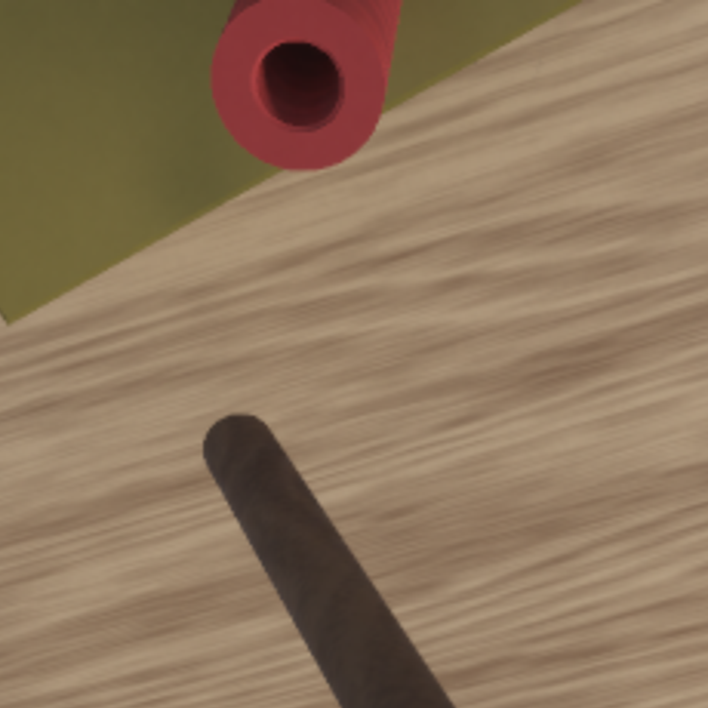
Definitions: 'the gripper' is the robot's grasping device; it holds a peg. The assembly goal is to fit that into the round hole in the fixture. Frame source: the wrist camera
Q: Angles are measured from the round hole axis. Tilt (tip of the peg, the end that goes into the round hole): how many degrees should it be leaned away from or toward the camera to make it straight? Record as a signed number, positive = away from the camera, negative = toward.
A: -14°
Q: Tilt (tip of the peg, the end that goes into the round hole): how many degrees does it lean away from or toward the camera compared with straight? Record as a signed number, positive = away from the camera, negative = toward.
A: 14°
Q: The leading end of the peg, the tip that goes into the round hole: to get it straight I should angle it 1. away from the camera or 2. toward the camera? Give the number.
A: 2
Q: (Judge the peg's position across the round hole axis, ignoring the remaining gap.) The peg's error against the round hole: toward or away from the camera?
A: Away
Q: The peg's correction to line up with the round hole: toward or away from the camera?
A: Toward
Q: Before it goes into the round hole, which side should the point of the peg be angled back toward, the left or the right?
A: It should be angled back toward the right.
